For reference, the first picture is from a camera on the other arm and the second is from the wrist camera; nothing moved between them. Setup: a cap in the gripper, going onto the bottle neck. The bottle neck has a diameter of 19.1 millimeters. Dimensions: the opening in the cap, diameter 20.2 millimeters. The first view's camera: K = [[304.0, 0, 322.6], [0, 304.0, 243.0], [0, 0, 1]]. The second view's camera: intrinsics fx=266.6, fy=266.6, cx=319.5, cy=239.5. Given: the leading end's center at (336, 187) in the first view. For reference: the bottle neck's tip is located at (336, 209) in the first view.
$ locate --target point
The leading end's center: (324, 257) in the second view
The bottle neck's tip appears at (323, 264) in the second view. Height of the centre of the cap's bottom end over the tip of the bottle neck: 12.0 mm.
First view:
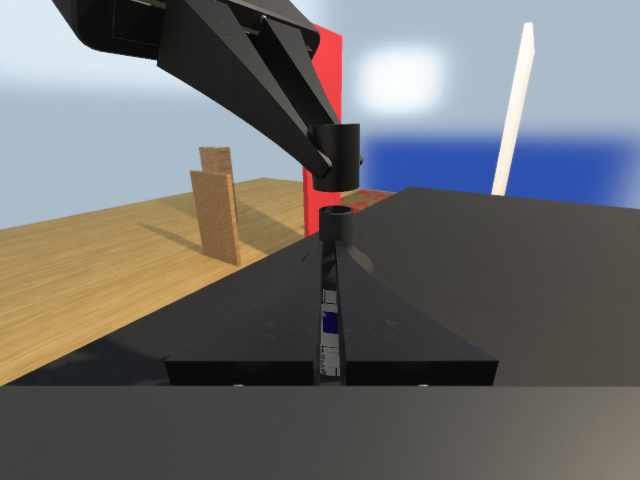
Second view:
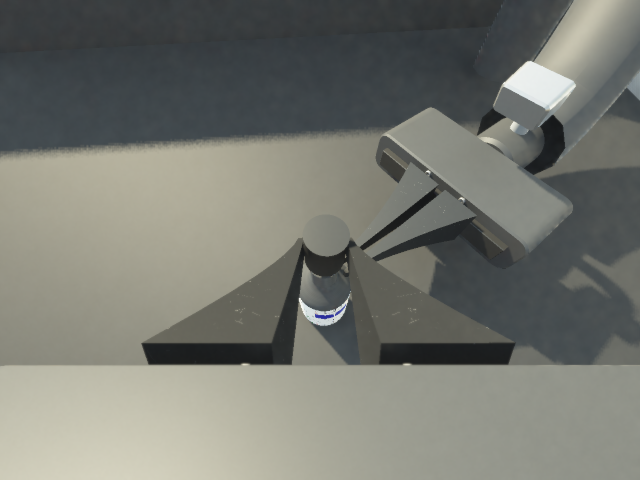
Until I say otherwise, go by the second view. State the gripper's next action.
It's lined up and straight, so guide it straight on.
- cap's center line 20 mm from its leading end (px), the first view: (335, 147)
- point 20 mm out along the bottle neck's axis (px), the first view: (336, 171)
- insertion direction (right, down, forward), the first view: [0.01, 0.93, 0.36]
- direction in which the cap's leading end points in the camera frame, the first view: [0.04, 0.93, 0.38]
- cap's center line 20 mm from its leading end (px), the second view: (325, 243)
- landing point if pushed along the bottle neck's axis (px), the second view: (324, 265)
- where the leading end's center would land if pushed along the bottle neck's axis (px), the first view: (335, 209)
